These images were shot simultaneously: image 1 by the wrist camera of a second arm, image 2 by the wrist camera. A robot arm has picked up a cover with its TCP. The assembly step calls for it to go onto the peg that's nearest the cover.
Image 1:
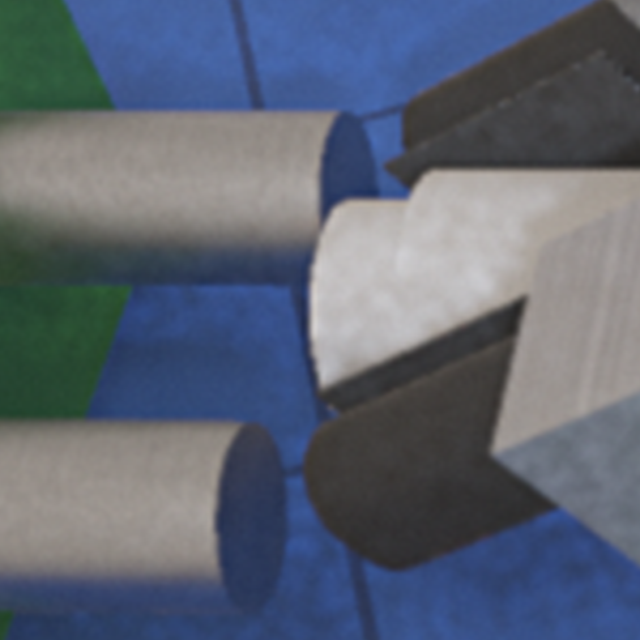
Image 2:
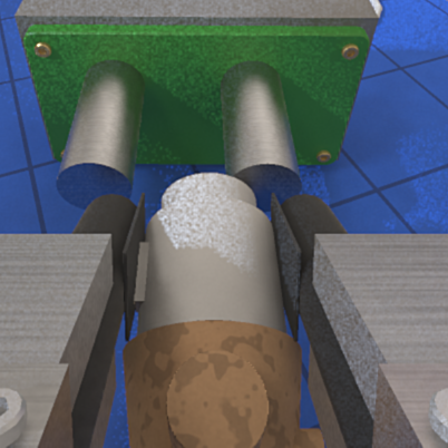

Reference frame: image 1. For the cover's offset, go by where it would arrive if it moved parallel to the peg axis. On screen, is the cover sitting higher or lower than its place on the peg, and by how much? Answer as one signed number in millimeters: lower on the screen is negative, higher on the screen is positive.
-12.0 mm

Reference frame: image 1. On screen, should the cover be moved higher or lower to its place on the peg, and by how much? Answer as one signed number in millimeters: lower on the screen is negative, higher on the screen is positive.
+12.0 mm

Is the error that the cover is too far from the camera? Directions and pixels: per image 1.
No

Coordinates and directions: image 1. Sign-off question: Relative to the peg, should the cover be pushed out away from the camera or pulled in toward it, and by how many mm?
Out away from the camera, 7.3 mm
